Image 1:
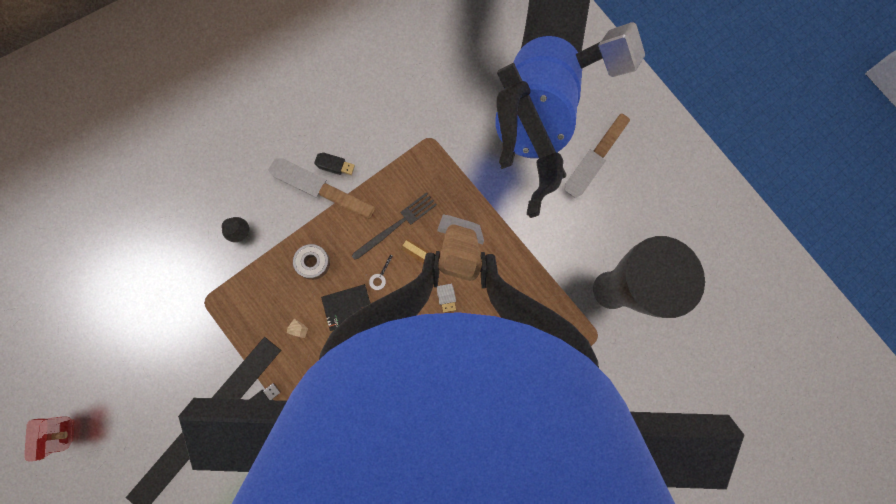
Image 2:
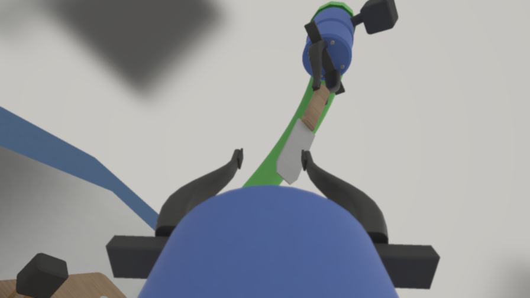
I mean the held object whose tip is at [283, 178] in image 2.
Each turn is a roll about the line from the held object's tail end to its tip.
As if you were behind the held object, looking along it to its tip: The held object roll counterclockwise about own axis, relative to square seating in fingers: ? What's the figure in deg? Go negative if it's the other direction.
-15
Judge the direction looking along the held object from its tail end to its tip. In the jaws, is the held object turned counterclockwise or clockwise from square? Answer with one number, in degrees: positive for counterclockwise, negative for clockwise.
-15
